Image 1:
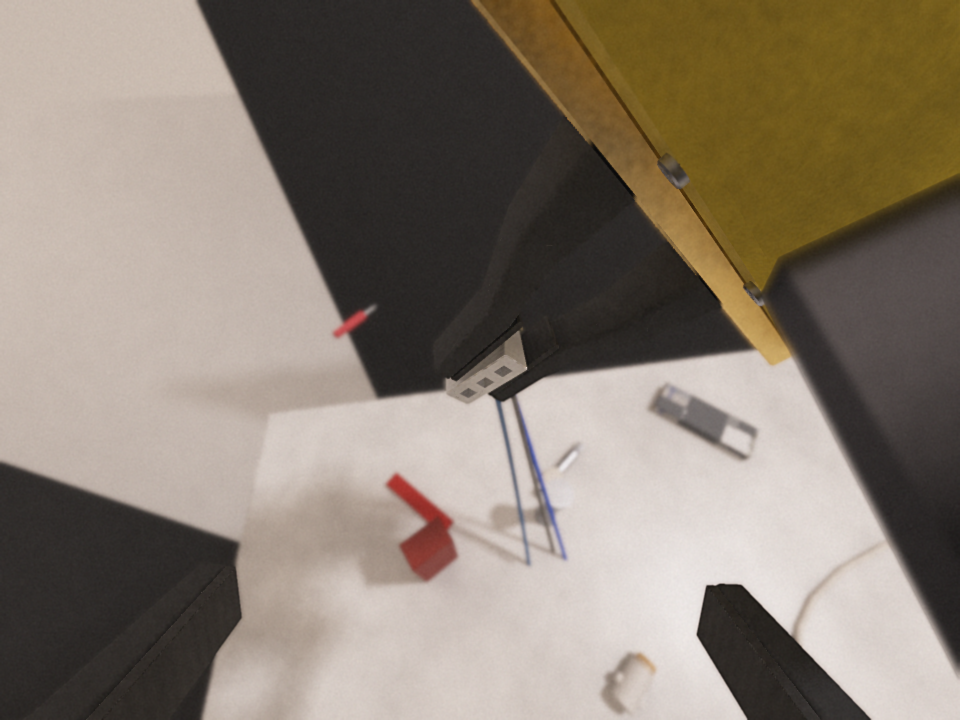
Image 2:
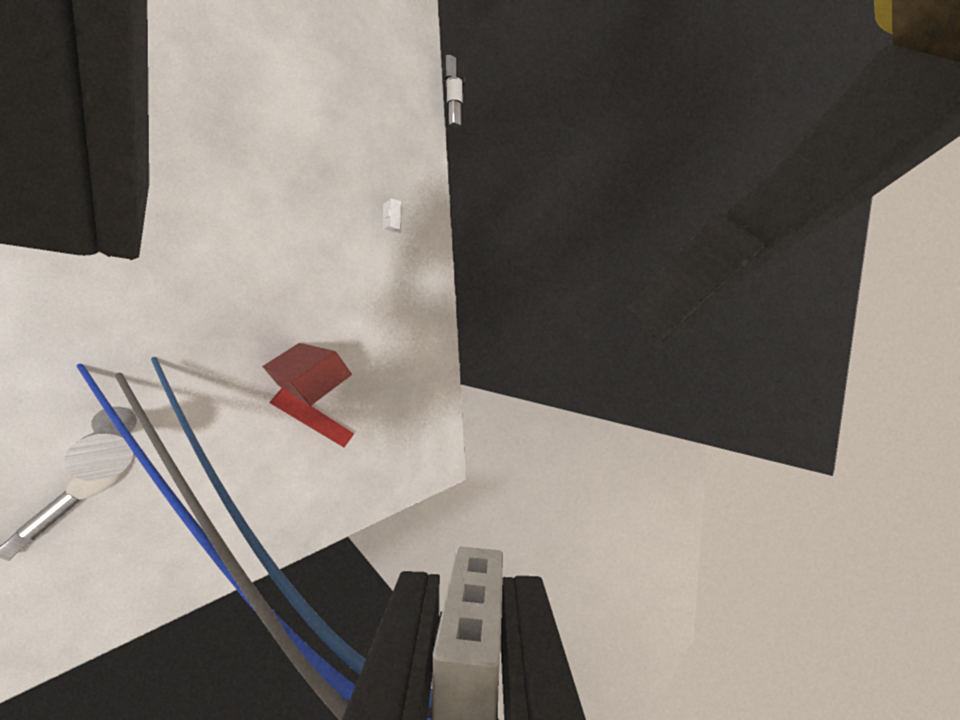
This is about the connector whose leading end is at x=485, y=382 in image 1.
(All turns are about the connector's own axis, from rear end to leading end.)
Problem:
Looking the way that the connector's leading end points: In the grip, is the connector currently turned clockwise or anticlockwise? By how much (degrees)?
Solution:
Anticlockwise, 5°

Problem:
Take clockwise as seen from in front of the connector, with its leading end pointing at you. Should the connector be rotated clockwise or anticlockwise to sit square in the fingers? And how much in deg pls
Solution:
Anticlockwise, 5°

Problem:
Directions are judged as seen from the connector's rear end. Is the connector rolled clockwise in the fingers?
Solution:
No
